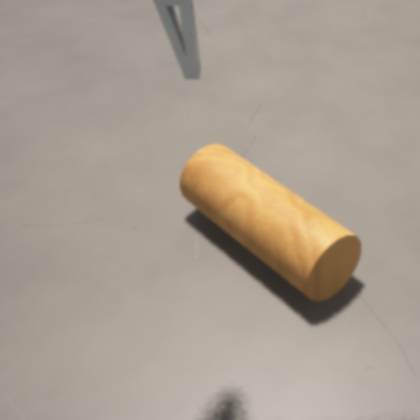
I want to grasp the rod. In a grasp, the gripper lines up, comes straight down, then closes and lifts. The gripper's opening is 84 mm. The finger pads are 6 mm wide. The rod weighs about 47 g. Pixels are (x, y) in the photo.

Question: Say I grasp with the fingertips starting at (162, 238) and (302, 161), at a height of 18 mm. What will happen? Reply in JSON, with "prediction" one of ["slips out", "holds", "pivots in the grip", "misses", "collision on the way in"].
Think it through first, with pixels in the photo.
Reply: Way in: clear.
The fingers overlap it by 15 mm from their tips.
Width at the pads: 32 mm
Once gripped, the pads press on it about 5° from head-on.
Weight: about 47 g
Center of mass: (266, 217), 19 mm horizontally from the middle of where it's gripped
The pads can hold that.
Answer: {"prediction": "holds"}
